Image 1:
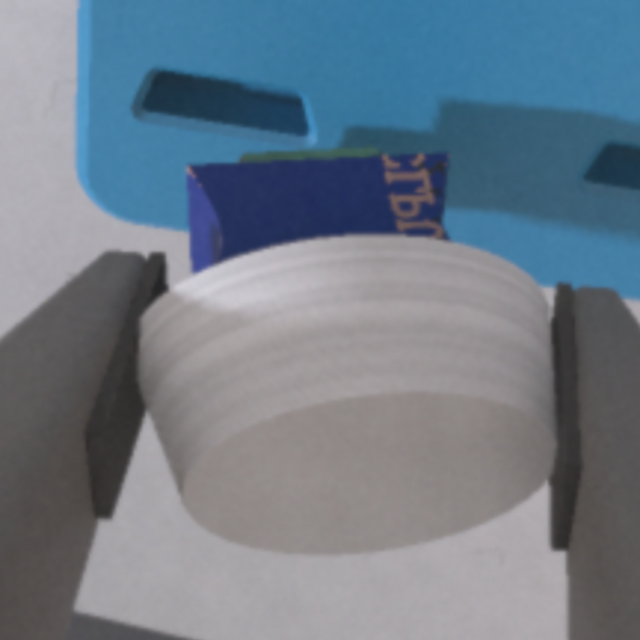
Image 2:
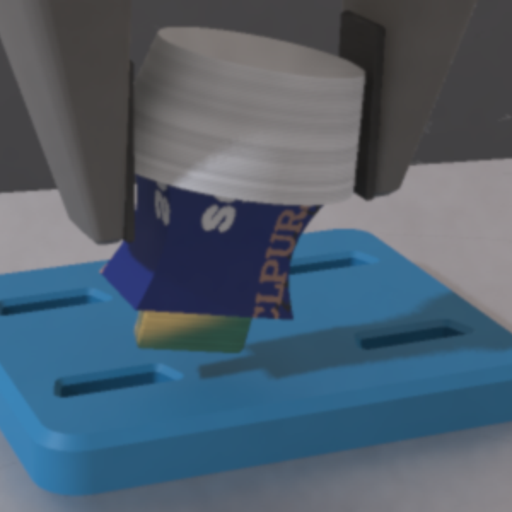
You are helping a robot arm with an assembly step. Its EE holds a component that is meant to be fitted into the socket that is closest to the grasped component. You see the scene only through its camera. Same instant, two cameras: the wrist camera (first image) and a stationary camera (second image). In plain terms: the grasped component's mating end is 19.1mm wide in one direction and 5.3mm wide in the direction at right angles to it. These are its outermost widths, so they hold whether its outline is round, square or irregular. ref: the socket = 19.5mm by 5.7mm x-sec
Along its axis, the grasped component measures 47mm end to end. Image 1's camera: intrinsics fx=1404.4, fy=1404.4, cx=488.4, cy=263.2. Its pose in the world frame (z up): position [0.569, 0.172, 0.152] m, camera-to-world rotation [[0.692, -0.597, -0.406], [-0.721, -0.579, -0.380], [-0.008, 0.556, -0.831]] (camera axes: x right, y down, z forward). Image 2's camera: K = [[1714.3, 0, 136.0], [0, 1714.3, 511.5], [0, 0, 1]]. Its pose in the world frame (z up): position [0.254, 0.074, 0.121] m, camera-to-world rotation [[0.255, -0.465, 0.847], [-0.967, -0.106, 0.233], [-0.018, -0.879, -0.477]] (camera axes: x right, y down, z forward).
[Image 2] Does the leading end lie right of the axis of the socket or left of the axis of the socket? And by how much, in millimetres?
right, 11.0 mm
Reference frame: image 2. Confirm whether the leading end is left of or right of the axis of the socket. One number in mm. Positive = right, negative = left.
11.0
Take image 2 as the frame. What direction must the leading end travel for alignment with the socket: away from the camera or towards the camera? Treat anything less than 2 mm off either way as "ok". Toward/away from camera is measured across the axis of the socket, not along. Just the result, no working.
ok
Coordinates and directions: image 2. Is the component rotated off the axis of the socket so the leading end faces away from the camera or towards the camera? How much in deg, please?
towards, 1°
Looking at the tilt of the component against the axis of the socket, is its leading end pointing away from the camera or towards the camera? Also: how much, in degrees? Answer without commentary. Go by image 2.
towards, 1°
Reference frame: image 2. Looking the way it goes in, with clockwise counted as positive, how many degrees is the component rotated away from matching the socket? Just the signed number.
-5
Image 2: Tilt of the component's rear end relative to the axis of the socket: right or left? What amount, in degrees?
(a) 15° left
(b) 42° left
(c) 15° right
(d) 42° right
c
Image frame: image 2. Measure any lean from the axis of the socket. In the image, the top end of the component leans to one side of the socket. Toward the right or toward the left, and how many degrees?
Toward the right, 15°
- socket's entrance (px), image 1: (226, 106)
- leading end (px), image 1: (309, 168)
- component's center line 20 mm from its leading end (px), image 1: (334, 281)
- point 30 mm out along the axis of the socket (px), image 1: (175, 250)
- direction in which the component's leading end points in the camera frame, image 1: [-0.22, -0.63, 0.74]
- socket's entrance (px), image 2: (114, 379)
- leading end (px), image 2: (183, 344)
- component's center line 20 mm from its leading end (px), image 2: (216, 225)
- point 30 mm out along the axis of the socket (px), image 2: (110, 196)
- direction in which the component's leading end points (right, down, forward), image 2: [-0.23, 0.86, 0.45]
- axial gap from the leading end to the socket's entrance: 5.6 mm
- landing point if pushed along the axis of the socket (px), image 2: (184, 376)
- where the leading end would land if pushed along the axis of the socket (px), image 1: (315, 144)
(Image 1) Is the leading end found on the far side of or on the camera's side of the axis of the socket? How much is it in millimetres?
far side, 1.4 mm
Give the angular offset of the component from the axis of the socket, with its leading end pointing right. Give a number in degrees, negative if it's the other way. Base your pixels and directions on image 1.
-14
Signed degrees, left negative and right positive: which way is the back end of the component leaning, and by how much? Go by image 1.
+14°
